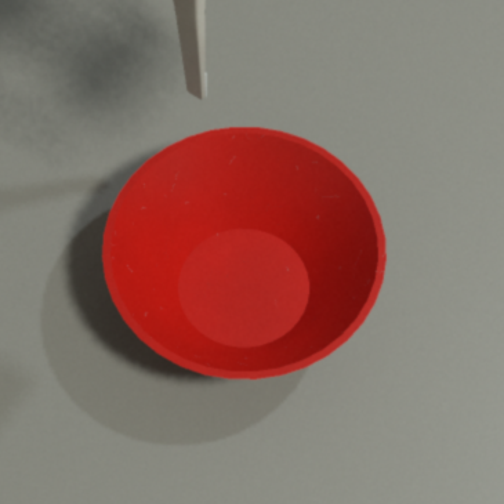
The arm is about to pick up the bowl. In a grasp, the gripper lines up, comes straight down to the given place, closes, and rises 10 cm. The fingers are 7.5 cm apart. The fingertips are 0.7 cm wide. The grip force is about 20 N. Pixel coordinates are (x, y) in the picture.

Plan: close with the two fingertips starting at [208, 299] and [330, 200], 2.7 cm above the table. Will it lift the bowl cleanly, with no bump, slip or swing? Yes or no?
No
